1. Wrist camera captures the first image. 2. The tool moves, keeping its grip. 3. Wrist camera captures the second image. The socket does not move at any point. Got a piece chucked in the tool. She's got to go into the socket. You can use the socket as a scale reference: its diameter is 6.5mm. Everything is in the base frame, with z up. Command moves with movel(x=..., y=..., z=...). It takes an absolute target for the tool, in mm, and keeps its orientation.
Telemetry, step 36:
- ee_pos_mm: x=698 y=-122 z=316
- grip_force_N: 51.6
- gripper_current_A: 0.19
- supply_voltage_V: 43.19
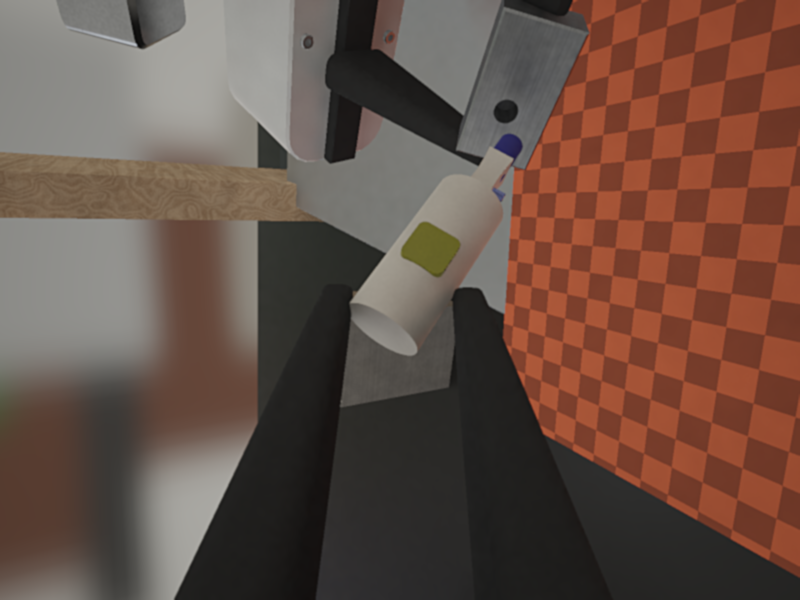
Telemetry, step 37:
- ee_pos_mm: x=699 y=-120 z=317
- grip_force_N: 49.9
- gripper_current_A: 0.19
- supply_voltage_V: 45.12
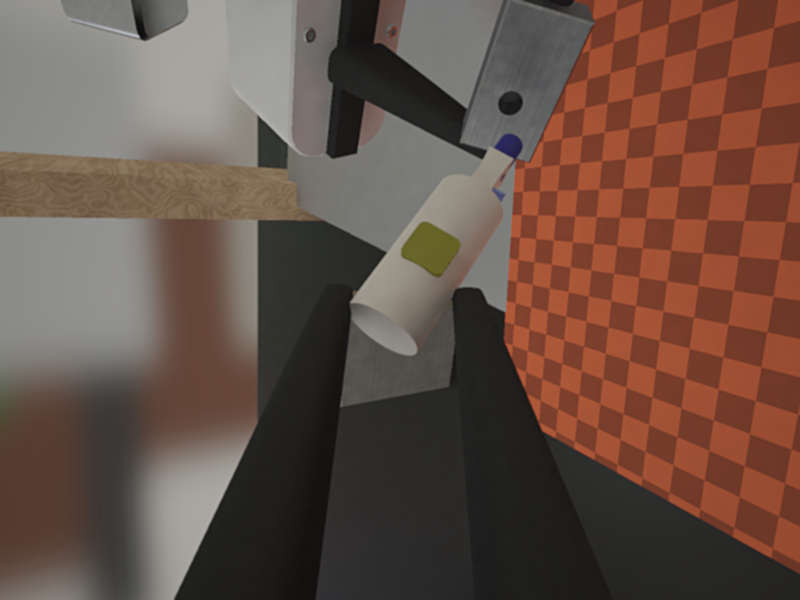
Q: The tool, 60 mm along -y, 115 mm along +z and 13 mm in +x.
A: movel(x=712, y=-180, z=432)
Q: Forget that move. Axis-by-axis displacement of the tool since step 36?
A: x=1 y=2 z=1
